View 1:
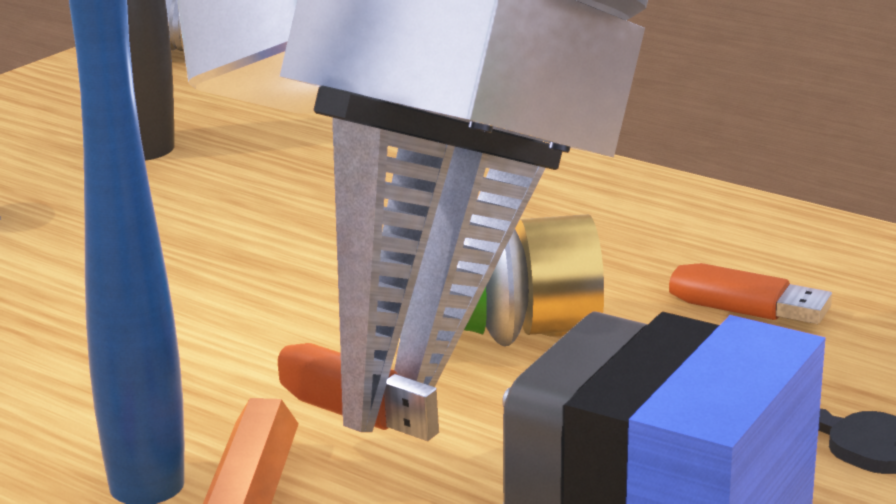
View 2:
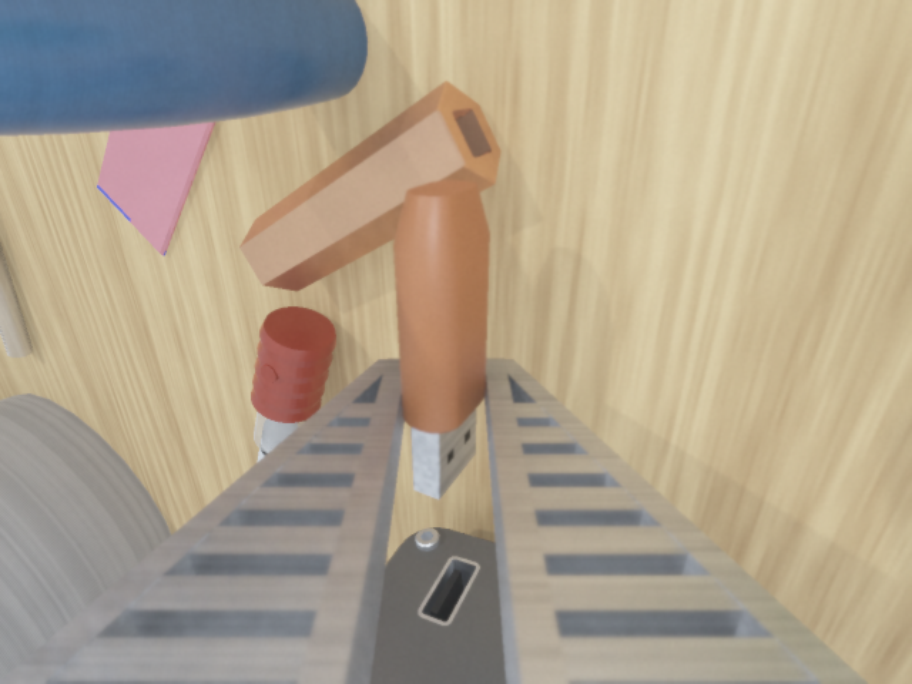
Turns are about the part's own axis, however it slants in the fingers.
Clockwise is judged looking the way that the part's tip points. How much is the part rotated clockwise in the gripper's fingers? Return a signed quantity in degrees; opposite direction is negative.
28.2
